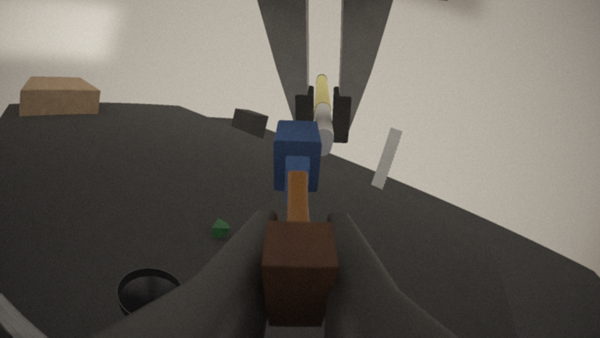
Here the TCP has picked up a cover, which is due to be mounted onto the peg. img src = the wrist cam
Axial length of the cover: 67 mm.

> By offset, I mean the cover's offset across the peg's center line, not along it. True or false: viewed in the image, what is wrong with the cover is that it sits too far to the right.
False
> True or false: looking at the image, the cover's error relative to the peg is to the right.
False
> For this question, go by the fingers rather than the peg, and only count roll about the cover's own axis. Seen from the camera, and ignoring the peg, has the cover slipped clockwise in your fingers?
Yes
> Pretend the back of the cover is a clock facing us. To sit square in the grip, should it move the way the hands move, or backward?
It should move backward, 4.0°.
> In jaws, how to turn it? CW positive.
-4.0°
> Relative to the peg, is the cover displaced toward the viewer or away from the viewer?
Away from the viewer
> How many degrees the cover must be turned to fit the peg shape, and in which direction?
7.5° clockwise
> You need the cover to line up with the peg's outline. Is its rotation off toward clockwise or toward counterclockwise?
It's off toward counterclockwise.
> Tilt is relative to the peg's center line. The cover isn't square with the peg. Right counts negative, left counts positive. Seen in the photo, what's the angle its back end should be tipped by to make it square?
5.1°
